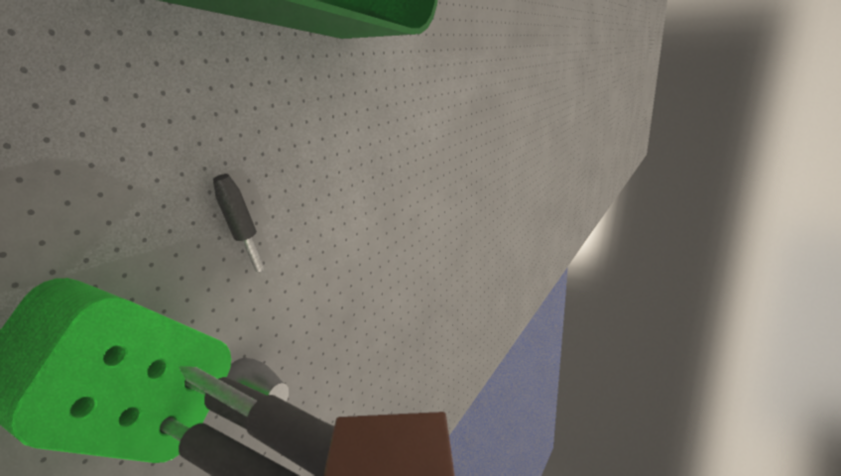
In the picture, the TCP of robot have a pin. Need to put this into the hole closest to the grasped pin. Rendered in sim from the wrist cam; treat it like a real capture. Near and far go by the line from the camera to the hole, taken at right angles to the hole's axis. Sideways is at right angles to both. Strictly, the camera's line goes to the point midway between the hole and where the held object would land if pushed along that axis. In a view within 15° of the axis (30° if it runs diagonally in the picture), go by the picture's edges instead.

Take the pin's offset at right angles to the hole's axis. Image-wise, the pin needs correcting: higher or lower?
Lower

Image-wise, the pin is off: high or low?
High

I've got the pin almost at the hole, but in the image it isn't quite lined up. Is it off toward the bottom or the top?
top

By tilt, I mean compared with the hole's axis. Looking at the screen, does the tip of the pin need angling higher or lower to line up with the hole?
Lower

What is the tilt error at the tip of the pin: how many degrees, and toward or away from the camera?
2° away from the camera

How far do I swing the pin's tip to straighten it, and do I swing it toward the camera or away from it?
2°, toward the camera
